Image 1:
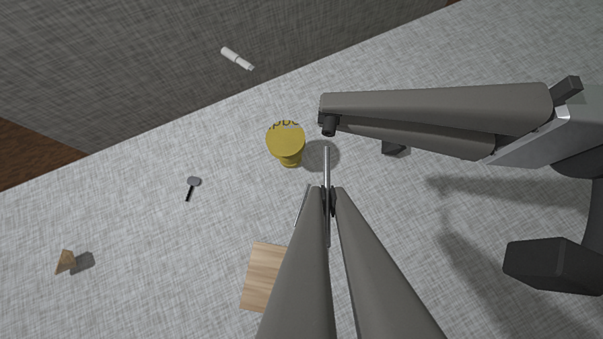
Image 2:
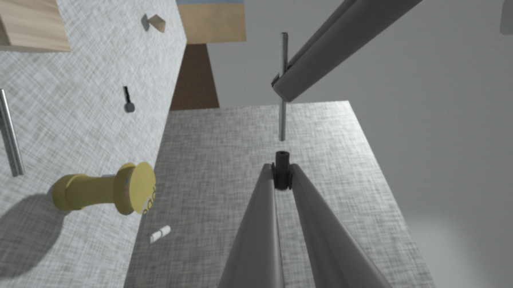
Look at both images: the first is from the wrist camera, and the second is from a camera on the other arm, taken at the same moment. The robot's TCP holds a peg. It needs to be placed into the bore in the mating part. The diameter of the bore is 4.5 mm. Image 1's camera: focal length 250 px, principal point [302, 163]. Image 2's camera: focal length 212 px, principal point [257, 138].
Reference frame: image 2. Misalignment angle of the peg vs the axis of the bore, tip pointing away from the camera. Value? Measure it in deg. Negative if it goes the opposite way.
+10

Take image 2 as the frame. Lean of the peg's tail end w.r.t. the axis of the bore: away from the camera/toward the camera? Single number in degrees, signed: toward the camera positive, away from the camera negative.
+10
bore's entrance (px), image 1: [328, 133]
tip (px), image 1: [326, 146]
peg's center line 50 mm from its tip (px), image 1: [327, 226]
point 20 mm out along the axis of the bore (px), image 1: [322, 161]
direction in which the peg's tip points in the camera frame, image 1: [0.03, -0.94, 0.34]
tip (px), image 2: [281, 140]
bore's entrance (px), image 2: [282, 153]
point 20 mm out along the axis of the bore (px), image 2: [283, 123]
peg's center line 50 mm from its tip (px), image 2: [283, 56]
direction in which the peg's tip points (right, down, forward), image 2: [0.03, 0.90, 0.44]
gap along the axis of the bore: 8.8 mm
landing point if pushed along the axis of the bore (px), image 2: [281, 153]
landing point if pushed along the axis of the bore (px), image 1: [329, 134]
